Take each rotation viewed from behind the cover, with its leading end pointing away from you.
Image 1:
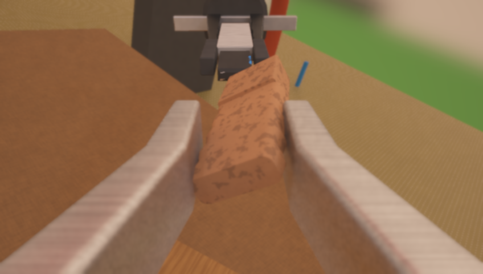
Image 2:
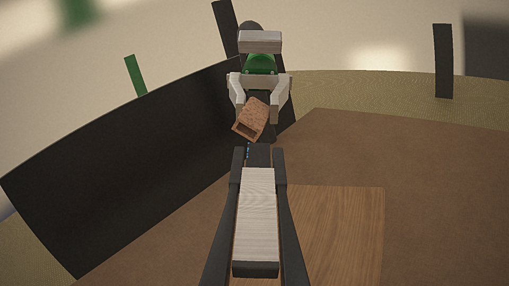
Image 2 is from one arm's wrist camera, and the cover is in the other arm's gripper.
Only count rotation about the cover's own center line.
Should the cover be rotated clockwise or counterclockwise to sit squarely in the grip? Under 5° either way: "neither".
Clockwise
